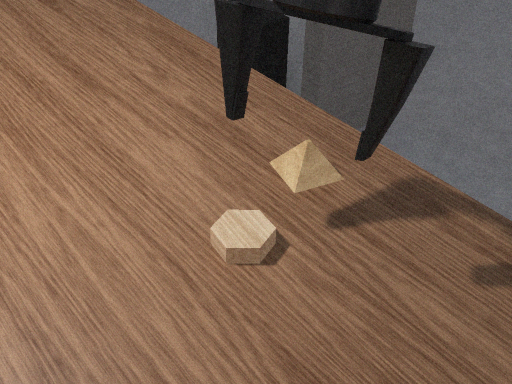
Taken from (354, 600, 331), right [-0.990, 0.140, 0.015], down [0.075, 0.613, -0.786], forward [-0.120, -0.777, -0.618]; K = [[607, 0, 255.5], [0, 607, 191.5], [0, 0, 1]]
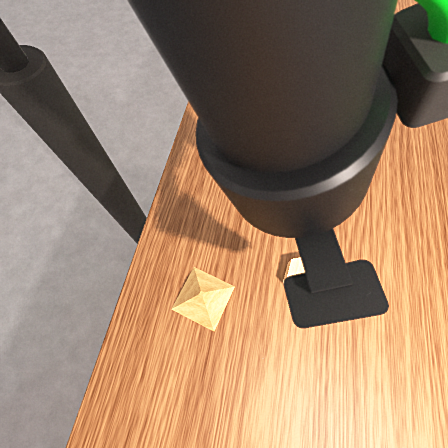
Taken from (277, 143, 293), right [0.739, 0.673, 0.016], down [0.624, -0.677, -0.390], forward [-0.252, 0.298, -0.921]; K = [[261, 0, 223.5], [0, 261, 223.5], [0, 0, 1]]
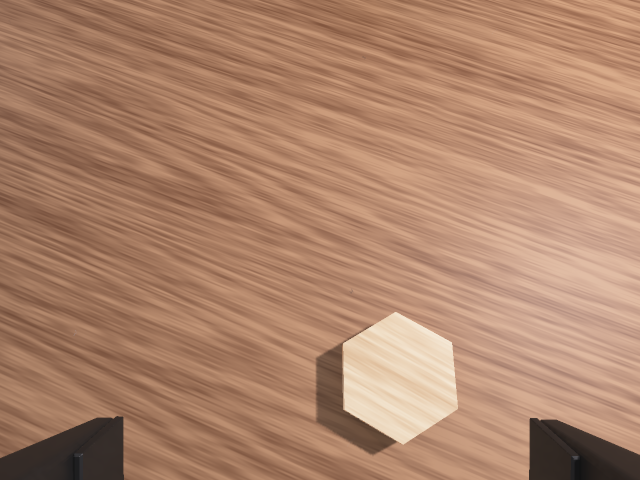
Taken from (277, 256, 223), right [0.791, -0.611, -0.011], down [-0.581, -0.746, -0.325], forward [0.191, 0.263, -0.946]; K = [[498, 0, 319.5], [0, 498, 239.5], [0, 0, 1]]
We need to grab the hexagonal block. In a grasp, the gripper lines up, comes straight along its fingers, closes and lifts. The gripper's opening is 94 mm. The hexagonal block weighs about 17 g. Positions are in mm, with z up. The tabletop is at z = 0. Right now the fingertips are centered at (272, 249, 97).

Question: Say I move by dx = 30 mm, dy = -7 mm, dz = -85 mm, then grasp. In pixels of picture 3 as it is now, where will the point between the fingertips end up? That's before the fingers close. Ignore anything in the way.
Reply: (395, 400)

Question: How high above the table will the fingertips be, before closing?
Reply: 12 mm

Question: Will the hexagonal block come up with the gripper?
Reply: Yes.

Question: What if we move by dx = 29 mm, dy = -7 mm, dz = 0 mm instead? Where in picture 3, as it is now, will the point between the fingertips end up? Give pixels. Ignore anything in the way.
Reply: (436, 396)

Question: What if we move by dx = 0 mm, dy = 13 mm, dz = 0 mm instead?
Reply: (291, 403)
